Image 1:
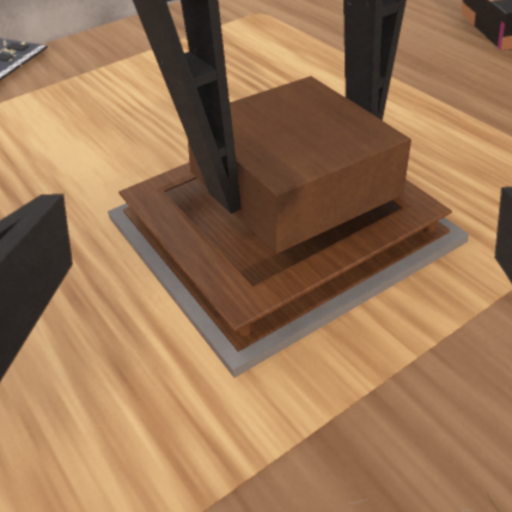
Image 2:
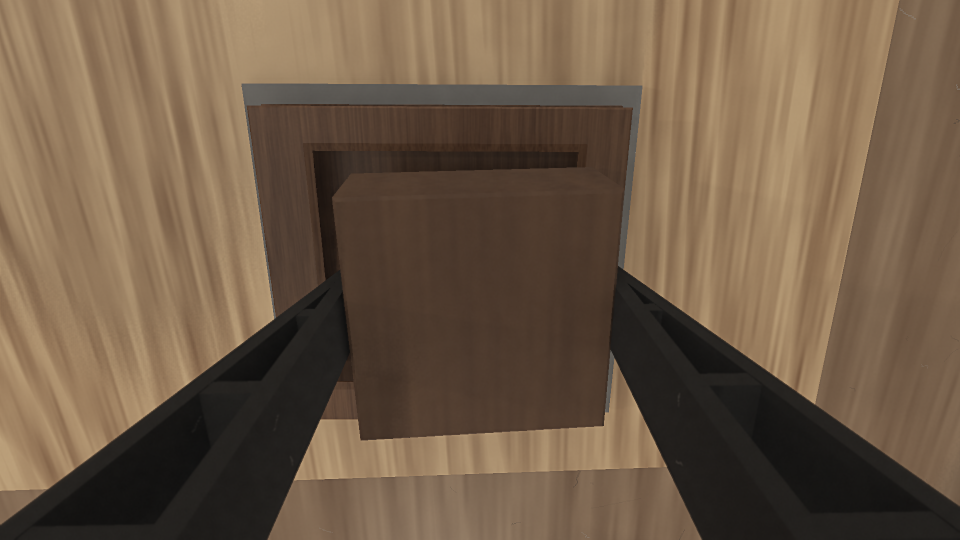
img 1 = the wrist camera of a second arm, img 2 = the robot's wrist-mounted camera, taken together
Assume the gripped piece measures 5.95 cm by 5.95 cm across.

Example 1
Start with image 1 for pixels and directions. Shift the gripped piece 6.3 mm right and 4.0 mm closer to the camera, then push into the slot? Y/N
No. That move goes the wrong way. Tilt the gripped piece's tail end 4° left, pivoting on its leading end. Move the gripped piece 6.3 mm left and 4.0 mm closer to the camera. Then push it straight in.
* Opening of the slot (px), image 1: x=279, y=197
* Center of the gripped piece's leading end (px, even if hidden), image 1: x=294, y=184
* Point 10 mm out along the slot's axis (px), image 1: x=277, y=176
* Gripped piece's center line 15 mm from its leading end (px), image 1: x=295, y=152
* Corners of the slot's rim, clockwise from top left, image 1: x=163, y=189, x=299, y=131, x=403, y=206, x=252, y=284
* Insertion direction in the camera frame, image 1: [0.06, 0.79, 0.61]
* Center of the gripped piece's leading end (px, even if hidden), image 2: x=475, y=280
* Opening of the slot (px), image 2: x=447, y=276
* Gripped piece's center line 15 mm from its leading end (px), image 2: x=479, y=304
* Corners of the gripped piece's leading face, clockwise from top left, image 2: x=354, y=175, x=588, y=169, x=575, y=368, x=374, y=379
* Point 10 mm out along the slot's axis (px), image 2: x=445, y=290
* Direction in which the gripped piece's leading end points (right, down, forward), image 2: [-0.07, -0.36, 0.93]
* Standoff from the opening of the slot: 2.9 mm
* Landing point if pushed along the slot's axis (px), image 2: x=475, y=276
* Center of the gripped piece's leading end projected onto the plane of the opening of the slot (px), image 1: x=295, y=190
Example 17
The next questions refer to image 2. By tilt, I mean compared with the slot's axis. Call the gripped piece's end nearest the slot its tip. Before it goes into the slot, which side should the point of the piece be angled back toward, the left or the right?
It should be angled back toward the right.
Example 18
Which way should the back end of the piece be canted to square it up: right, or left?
It should be canted left.
